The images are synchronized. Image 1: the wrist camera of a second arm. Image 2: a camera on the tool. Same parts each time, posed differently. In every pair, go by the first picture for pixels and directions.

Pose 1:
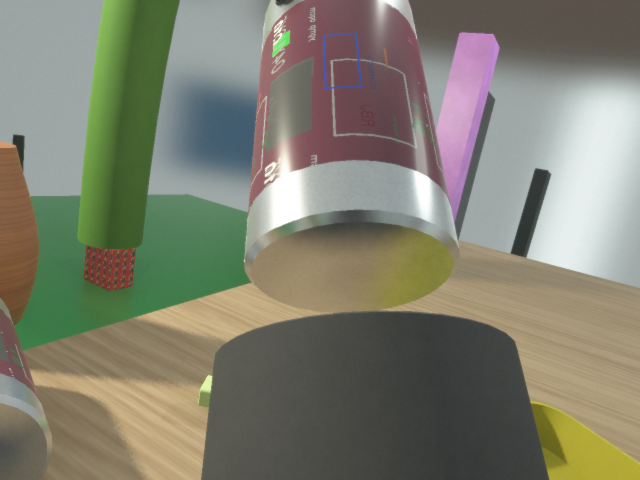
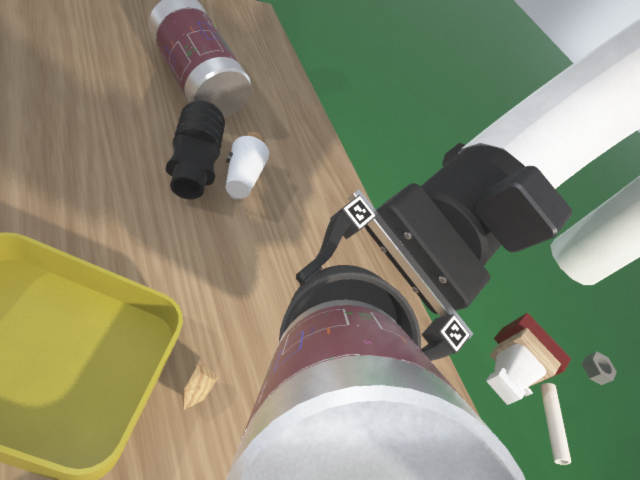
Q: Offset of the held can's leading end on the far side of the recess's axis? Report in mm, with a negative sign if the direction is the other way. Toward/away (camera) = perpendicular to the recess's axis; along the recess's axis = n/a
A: +6
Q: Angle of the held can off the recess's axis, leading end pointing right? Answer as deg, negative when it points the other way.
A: 0
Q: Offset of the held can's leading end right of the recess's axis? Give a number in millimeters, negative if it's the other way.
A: -1
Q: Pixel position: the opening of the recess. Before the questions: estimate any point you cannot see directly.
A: (362, 364)
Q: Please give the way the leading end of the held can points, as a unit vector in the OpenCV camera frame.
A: [0.01, 0.86, -0.51]

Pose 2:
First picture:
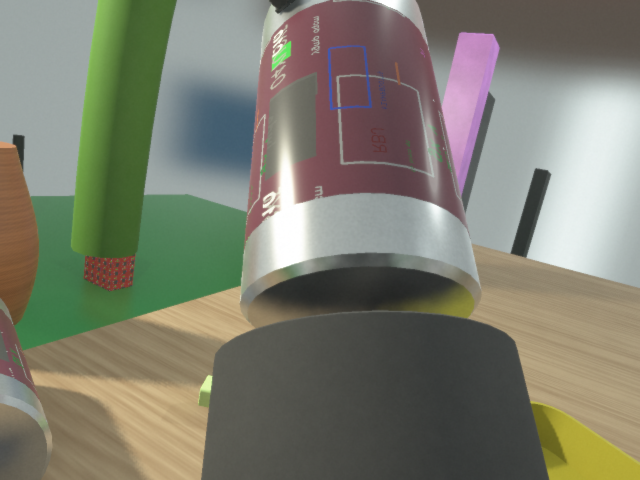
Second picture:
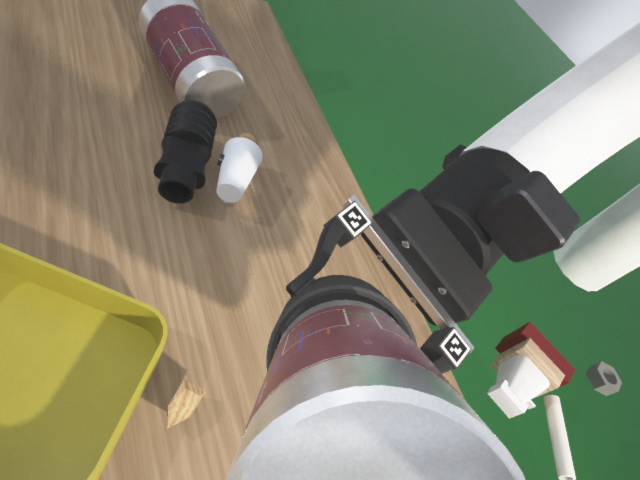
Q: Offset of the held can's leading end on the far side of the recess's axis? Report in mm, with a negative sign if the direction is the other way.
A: 0
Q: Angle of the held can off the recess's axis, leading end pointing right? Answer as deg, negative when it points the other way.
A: 0
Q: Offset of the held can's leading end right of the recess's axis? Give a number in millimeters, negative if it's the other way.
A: 0
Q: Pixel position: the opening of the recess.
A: (362, 364)
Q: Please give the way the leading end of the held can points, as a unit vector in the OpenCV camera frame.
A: [0.01, 0.86, -0.51]

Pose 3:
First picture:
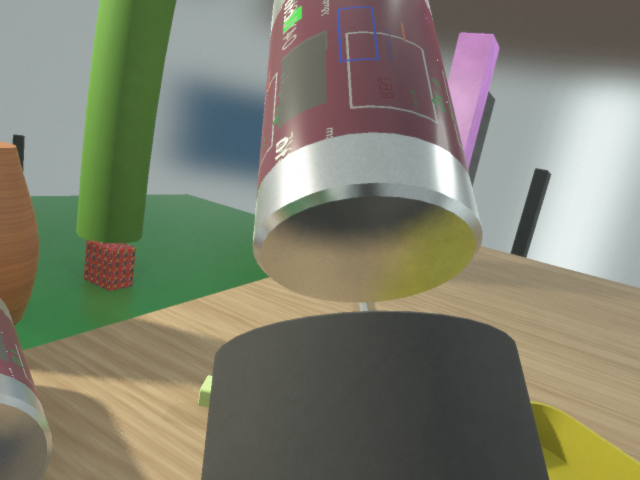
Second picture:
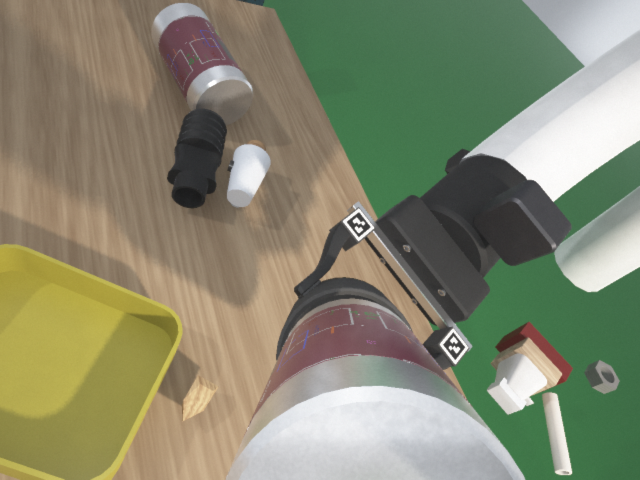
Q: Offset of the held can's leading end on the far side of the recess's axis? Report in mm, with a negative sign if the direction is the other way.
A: -2
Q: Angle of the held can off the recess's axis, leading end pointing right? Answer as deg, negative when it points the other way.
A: 0
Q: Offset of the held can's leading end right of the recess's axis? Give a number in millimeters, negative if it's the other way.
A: +3
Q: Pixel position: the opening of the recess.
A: (362, 364)
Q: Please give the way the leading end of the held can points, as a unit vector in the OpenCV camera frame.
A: [0.01, 0.85, -0.52]

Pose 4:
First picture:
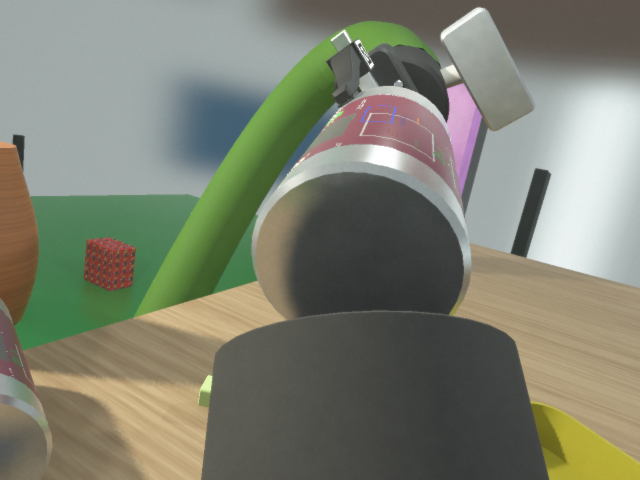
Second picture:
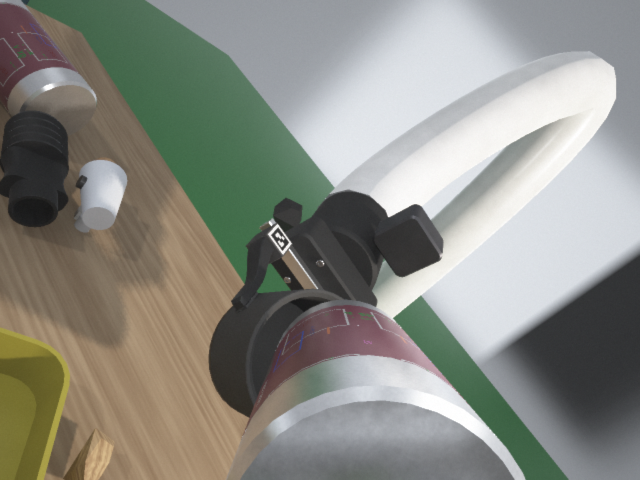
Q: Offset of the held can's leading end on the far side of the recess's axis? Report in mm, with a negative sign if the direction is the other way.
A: +1
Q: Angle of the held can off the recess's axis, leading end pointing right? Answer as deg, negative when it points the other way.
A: -10
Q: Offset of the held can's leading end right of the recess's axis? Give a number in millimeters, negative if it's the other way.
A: 0
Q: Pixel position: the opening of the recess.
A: (362, 364)
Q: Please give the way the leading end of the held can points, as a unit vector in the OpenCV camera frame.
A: [-0.21, 0.47, -0.86]

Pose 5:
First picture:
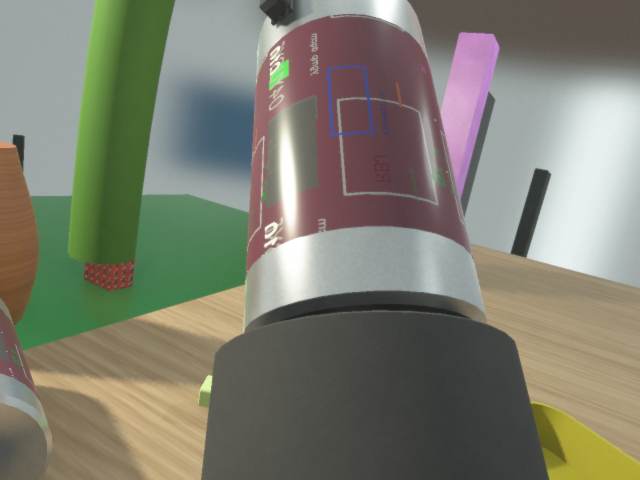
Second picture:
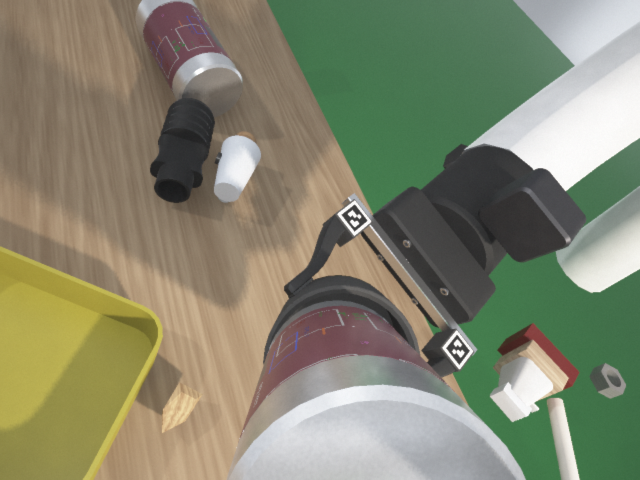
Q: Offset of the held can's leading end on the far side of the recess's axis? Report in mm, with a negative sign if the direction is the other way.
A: +3
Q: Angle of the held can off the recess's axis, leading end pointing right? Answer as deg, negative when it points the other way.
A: +1
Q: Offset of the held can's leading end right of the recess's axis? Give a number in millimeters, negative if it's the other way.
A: +1
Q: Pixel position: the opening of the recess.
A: (362, 364)
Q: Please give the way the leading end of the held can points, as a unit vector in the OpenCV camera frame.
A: [0.03, 0.87, -0.49]

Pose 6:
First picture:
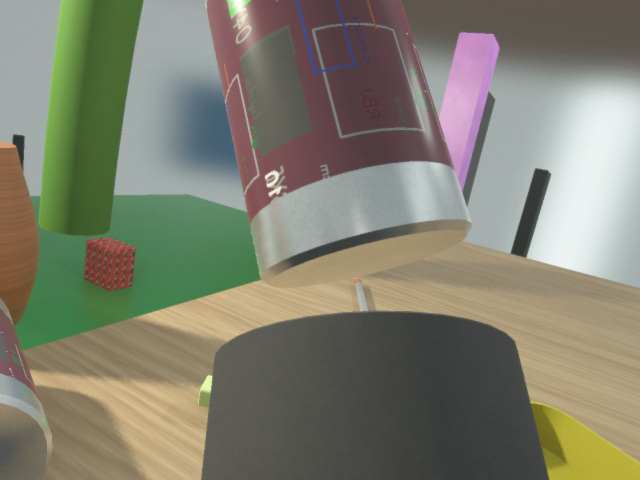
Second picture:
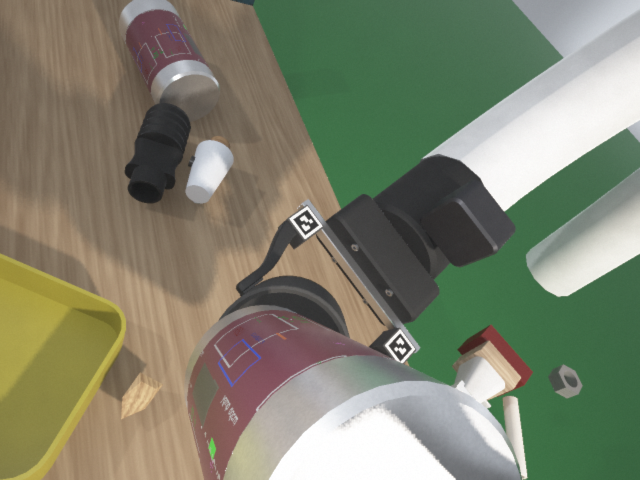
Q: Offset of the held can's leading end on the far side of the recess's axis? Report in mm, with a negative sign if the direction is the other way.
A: +5
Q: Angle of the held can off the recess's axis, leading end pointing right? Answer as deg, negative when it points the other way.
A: +10
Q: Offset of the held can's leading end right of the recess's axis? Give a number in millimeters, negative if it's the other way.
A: +3
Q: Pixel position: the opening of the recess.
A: (362, 364)
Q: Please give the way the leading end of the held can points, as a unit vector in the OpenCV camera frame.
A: [0.22, 0.95, -0.22]
